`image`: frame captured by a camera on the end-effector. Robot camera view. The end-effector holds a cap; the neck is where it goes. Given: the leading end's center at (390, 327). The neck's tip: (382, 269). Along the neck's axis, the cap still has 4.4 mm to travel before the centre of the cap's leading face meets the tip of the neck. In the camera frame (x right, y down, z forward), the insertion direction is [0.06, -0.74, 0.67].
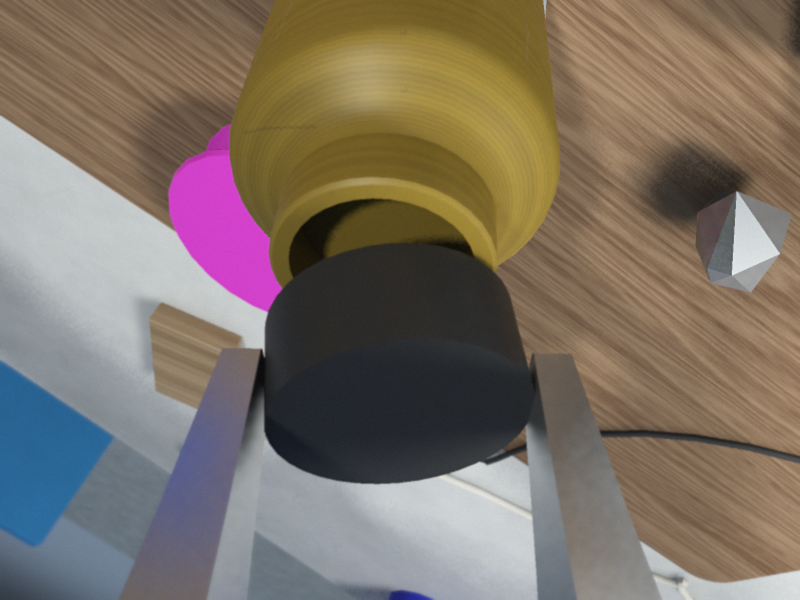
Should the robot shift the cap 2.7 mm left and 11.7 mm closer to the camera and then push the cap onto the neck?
No. Tilt the cap's back end 10° left, pivoting on its leading end. Then make that move, and guide it straight on.

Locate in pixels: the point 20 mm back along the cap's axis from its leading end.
(400, 414)

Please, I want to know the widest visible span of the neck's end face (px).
221 px

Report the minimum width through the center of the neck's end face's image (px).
152 px

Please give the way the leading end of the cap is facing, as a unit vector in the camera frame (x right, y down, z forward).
[-0.11, -0.76, 0.64]

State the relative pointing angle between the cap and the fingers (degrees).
7°

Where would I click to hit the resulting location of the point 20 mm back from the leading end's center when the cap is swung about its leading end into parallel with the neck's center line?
(381, 413)

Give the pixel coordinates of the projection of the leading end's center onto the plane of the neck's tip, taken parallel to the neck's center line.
(391, 311)
